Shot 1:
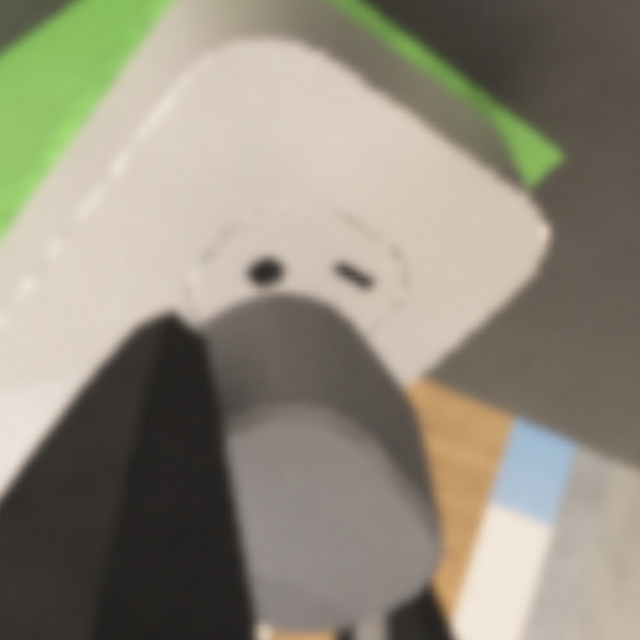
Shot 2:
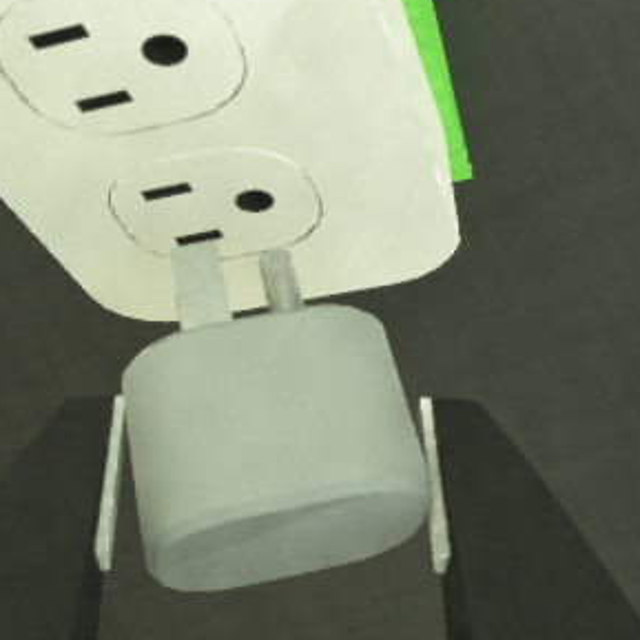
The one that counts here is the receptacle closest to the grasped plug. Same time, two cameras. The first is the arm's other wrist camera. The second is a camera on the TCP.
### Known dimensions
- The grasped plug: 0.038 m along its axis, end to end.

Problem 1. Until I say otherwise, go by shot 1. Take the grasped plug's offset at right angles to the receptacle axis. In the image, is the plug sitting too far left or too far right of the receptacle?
Left

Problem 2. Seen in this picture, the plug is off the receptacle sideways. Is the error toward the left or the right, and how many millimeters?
Toward the left, 3 mm

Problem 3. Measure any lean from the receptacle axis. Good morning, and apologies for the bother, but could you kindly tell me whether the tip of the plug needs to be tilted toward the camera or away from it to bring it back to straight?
Toward

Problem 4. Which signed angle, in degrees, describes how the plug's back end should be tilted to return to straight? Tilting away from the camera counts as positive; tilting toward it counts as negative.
+10°

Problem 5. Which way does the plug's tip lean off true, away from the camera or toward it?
Away

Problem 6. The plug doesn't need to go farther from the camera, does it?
Yes, it does.

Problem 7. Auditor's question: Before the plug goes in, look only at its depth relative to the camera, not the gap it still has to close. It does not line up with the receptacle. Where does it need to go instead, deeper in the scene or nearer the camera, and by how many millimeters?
Deeper in the scene, 1 mm

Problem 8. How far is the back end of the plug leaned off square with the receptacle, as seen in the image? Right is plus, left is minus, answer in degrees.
-4°

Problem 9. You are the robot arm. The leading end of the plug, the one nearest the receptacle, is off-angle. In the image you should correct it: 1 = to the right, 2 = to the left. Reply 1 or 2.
2

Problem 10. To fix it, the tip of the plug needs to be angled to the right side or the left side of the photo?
It needs to be angled to the left side.

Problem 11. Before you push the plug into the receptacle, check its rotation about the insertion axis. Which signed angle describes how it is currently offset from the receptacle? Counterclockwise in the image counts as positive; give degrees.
-18°
